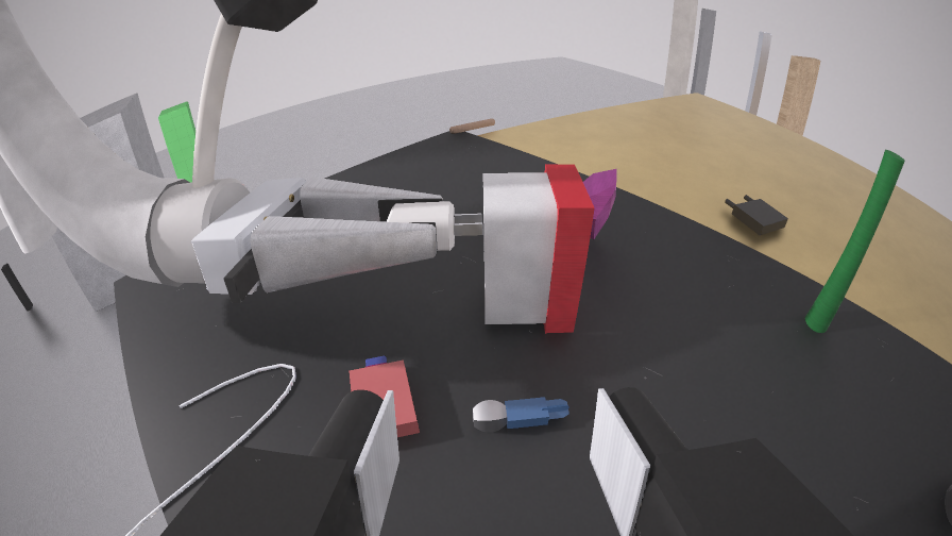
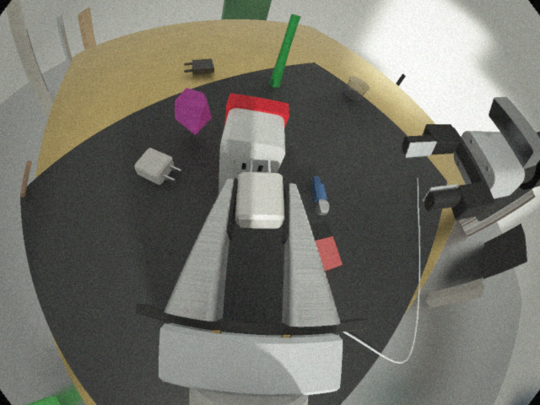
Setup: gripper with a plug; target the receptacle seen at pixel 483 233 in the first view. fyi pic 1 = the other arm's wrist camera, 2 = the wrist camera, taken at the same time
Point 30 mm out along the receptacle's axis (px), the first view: [429, 234]

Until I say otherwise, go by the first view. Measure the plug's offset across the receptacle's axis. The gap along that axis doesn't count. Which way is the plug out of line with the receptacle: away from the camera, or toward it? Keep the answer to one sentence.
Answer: It is out of line toward the camera.

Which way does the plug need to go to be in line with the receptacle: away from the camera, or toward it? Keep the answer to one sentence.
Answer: It needs to go away from the camera.
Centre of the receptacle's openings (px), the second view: [252, 167]
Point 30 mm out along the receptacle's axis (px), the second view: [249, 201]

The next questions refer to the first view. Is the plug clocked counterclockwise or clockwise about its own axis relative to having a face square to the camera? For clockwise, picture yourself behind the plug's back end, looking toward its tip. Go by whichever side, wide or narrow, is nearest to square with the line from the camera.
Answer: Clockwise
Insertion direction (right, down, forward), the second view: [0.02, -0.88, 0.47]
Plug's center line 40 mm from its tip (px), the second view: [259, 210]

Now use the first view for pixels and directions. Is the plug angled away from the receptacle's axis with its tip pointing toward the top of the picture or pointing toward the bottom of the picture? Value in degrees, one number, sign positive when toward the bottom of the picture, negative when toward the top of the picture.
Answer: -1
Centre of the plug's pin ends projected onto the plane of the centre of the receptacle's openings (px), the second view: [260, 160]
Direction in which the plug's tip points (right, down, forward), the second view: [-0.01, -0.88, 0.47]
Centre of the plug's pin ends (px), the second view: [260, 161]
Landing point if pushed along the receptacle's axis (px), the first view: [483, 223]
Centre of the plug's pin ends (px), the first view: [482, 223]

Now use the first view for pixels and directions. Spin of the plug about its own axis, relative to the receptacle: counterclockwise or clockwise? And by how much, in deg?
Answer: Counterclockwise, 8°

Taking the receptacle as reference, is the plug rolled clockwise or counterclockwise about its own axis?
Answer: Counterclockwise

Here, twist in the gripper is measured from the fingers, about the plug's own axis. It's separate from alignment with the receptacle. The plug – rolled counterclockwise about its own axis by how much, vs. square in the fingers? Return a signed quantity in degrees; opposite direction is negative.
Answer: 0
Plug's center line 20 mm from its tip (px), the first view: [444, 225]
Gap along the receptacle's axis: 0.7 mm

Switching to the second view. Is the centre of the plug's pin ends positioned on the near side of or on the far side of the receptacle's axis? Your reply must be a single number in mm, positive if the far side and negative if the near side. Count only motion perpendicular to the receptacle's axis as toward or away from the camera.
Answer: -8.8

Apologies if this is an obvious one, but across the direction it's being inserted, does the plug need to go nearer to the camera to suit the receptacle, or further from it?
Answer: further
